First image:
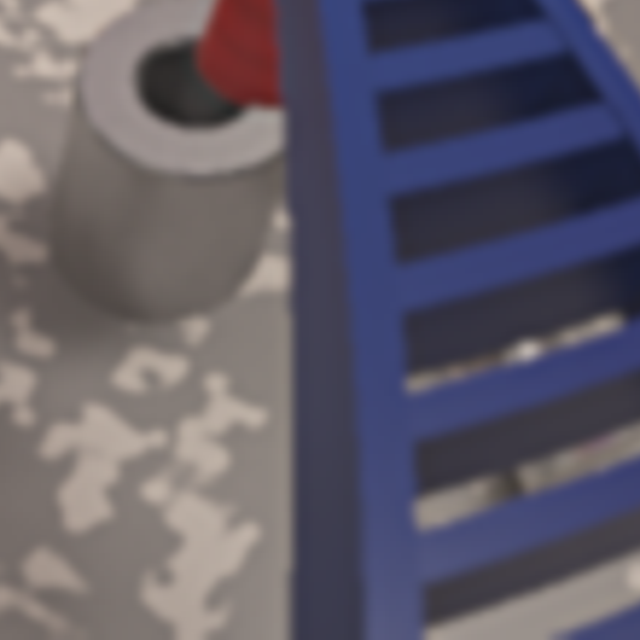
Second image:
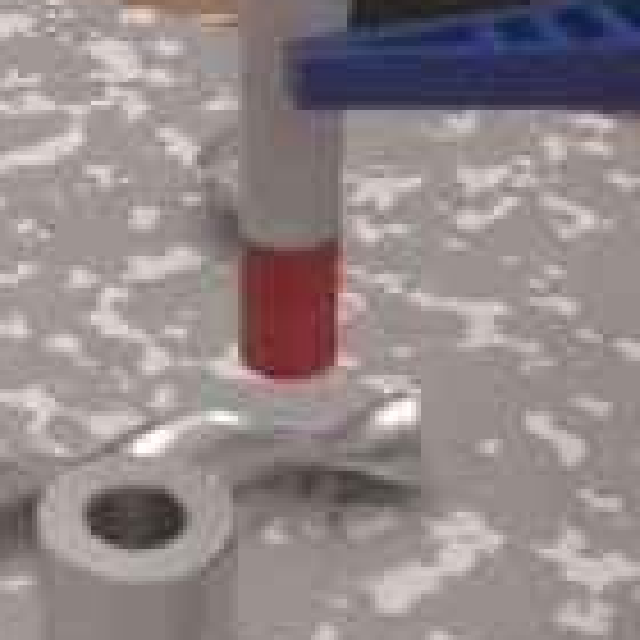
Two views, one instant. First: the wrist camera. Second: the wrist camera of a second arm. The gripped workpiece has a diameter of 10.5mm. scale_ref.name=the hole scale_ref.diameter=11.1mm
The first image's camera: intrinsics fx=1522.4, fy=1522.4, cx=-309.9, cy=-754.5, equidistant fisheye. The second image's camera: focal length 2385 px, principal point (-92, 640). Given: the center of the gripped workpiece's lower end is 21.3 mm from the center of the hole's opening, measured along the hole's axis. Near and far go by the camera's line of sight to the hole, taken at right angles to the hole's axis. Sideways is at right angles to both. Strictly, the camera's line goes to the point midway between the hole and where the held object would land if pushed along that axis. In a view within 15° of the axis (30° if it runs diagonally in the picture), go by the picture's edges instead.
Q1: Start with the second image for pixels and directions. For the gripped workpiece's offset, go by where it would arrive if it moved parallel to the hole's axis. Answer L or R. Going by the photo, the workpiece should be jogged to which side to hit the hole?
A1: L
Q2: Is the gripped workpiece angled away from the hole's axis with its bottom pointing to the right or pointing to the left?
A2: Right
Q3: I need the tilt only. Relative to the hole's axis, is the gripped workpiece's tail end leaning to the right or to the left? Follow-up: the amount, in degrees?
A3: Left, 1.7°
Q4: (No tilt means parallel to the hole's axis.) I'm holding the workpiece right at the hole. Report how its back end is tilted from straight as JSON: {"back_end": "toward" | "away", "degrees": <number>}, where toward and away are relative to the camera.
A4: {"back_end": "away", "degrees": 6.3}
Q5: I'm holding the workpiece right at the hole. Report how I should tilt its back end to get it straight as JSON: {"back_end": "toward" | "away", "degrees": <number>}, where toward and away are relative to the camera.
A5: {"back_end": "toward", "degrees": 6.3}
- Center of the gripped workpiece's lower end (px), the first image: (259, 63)
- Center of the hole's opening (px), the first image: (196, 81)
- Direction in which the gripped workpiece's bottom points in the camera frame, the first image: [-0.06, 0.95, 0.32]
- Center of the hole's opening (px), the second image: (137, 514)
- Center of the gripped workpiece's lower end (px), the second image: (288, 358)
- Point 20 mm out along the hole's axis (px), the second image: (137, 373)
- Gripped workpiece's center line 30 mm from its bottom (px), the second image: (292, 96)
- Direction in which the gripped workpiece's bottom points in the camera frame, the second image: [0.08, 0.80, 0.60]
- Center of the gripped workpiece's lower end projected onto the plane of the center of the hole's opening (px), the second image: (279, 510)
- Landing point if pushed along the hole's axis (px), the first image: (214, 215)
